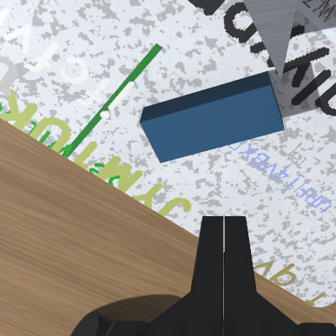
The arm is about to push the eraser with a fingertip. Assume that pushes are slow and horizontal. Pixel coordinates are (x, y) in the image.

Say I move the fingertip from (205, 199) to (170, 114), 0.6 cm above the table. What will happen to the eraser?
It slides, and turns clockwise by about 45° (seen from above).
